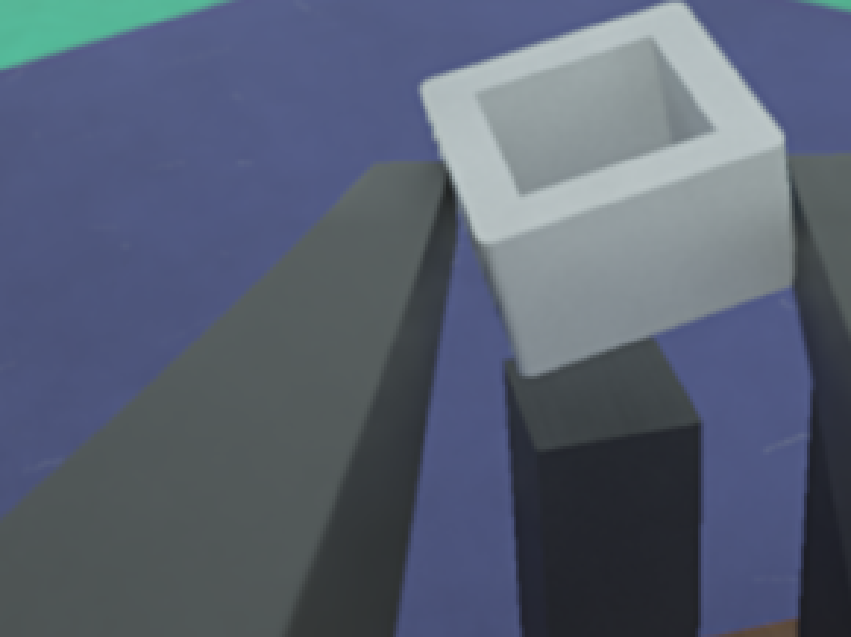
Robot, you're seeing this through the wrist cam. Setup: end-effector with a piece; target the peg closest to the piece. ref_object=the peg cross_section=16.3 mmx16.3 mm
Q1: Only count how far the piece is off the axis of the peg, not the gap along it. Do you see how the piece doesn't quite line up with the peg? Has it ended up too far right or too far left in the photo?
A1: It's ended up too far right.
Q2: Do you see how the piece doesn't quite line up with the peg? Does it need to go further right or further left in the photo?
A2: It needs to go further left.
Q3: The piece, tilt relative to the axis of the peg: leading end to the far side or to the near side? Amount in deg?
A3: Far side, 12°
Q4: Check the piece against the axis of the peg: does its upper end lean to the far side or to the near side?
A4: Near side
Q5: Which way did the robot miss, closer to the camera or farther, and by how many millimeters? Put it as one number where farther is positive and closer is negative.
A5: +1.1 mm
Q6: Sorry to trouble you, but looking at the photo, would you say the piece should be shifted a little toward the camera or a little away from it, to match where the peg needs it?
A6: toward
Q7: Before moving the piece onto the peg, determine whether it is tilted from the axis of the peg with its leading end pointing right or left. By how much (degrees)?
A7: Right, 9°
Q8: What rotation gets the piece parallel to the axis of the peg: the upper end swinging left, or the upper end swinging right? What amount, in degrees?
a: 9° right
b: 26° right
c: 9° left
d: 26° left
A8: a
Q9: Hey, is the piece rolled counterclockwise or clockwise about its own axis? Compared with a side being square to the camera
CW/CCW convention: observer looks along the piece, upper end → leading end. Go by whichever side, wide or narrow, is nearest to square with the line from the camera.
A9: Counterclockwise
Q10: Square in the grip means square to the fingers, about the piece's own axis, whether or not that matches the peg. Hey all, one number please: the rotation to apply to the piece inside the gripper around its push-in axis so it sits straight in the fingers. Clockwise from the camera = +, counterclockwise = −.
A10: 17°
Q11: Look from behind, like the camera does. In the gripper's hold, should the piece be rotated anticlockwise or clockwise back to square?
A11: It should be rotated clockwise by 17 degrees.
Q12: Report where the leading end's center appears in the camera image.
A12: [620, 245]
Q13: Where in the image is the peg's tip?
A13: [599, 389]
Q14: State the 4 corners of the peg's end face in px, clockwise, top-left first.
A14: [502, 360], [653, 335], [703, 421], [536, 451]
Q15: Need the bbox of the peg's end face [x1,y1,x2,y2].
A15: [502, 335, 703, 451]
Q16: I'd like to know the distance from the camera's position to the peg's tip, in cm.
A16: 13.8 cm
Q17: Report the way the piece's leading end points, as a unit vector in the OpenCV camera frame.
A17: [0.18, 0.75, 0.63]
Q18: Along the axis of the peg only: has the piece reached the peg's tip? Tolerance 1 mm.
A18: No
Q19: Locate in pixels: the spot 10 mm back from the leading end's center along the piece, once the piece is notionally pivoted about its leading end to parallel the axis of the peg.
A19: [618, 148]
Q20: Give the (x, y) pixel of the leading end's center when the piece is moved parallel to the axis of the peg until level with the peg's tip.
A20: [622, 383]
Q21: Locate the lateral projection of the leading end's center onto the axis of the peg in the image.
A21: [595, 251]
